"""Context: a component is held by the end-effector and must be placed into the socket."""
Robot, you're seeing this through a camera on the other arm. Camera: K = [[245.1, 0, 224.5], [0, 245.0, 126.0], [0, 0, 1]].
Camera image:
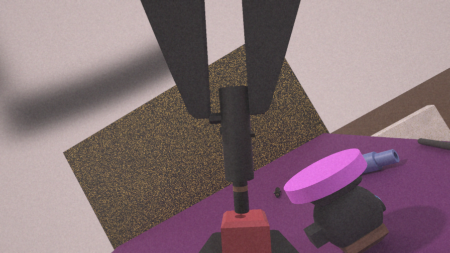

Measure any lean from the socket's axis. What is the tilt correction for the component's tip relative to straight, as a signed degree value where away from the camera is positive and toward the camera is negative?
-4°

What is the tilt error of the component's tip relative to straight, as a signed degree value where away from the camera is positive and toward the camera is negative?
+4°

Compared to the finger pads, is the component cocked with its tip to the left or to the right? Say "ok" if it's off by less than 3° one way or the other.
ok

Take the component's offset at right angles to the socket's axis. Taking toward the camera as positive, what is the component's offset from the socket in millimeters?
29.6 mm

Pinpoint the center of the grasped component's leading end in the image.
x=241, y=211

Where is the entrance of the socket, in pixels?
x=240, y=216

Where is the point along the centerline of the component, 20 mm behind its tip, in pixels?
x=236, y=130

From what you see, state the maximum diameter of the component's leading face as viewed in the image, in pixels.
15 px

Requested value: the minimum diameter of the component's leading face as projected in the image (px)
6 px

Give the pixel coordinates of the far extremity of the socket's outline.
x=240, y=214

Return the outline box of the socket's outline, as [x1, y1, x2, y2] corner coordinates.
[234, 214, 246, 218]

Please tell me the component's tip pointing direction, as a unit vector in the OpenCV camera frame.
[0.07, 1.00, 0.03]

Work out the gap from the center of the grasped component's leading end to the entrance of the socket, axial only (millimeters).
11.0 mm

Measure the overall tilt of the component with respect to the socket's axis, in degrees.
4°
